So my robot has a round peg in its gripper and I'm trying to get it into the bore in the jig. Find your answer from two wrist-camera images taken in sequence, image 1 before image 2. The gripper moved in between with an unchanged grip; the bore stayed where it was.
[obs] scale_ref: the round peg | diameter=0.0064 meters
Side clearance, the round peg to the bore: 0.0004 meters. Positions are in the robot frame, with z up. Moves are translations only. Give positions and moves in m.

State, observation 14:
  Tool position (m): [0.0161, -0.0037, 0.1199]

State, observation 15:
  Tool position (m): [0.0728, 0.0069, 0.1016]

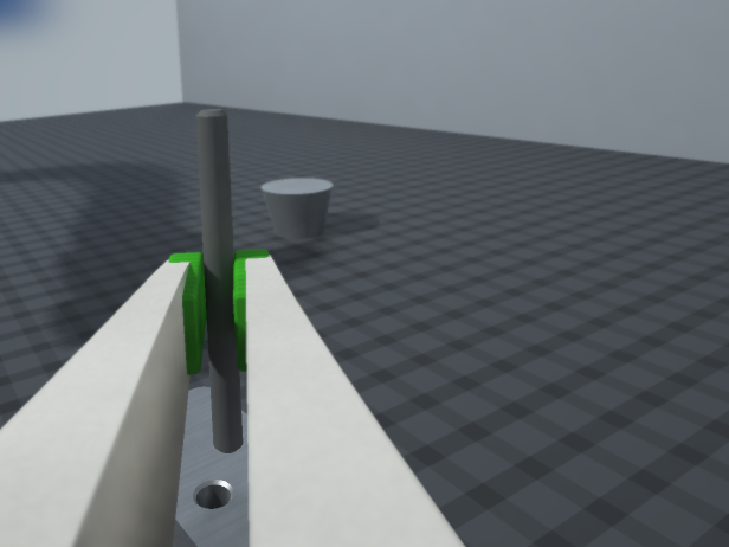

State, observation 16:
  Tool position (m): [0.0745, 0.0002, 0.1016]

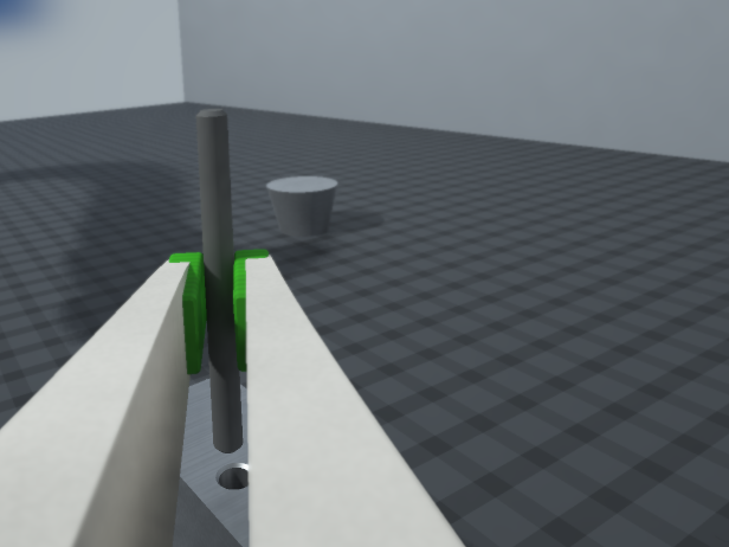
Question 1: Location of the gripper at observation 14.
[0.0161, -0.0037, 0.1199]

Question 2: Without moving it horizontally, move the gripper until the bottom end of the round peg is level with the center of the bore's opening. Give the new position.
[0.0745, 0.0002, 0.0949]

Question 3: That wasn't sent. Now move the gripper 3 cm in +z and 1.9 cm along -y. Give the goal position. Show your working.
Now at [0.0745, 0.0002, 0.1016]
Move by [0.0000, -0.0190, 0.0300]
x: 0.0745 + 0.0000 = 0.0745
y: 0.0002 - 0.0190 = -0.0188
z: 0.1016 + 0.0300 = 0.1316
Final answer: [0.0745, -0.0188, 0.1316]
